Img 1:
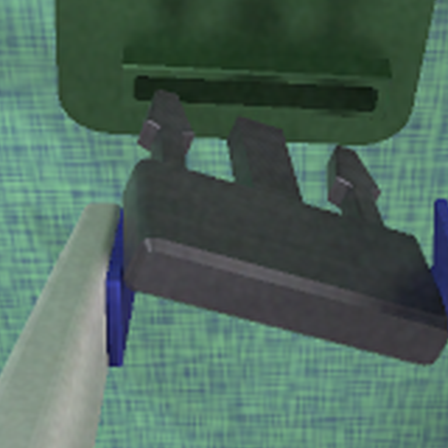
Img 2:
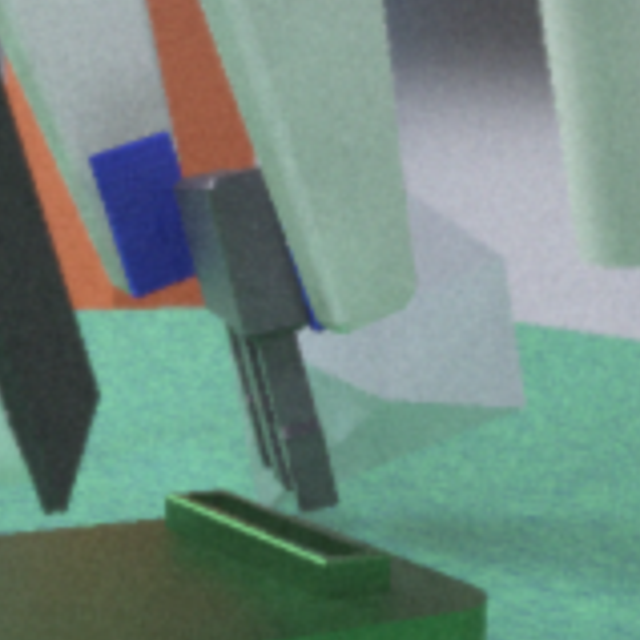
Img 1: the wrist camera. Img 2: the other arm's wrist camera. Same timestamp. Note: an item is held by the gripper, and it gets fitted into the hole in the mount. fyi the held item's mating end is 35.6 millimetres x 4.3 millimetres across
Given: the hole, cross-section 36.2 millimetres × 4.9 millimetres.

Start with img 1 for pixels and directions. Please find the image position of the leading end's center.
[253, 132]
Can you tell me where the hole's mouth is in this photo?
[255, 94]
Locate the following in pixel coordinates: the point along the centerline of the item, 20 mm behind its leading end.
[274, 217]
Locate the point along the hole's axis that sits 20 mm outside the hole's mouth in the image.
[256, 200]
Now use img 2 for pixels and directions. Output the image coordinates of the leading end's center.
[297, 483]
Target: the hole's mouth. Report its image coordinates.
[270, 521]
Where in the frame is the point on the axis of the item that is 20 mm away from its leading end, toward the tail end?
[255, 320]
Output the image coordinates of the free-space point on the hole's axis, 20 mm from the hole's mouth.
[274, 353]
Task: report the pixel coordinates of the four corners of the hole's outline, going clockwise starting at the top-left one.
[183, 494], [219, 491], [370, 552], [331, 556]
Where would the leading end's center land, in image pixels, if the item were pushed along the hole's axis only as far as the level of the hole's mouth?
[297, 518]
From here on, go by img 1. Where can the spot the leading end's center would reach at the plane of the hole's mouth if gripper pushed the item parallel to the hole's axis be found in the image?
[253, 111]
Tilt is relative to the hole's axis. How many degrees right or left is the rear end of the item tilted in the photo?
7° right.
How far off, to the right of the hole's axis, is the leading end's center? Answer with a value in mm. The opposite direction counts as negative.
-0.3
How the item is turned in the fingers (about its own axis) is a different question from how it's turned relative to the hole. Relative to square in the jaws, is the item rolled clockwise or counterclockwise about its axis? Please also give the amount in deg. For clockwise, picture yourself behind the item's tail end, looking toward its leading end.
clockwise, 23 deg
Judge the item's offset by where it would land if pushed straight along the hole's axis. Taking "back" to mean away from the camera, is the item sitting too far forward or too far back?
too far back
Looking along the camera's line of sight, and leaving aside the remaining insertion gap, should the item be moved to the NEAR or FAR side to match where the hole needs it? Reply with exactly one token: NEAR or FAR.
NEAR
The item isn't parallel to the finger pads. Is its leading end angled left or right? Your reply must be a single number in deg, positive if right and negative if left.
-7
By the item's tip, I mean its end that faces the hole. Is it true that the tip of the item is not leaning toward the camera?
Yes
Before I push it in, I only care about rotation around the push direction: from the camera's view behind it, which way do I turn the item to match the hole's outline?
Counterclockwise
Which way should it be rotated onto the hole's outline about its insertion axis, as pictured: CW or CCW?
CCW
